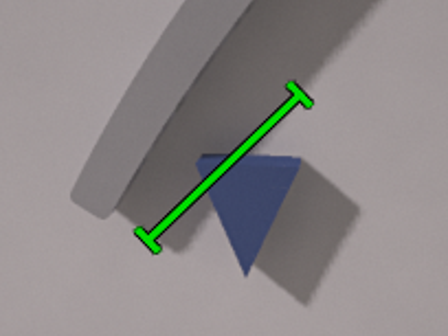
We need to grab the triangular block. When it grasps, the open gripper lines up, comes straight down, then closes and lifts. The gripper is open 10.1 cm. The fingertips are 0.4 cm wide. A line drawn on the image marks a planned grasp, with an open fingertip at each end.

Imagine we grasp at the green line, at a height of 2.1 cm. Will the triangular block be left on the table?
Yes.
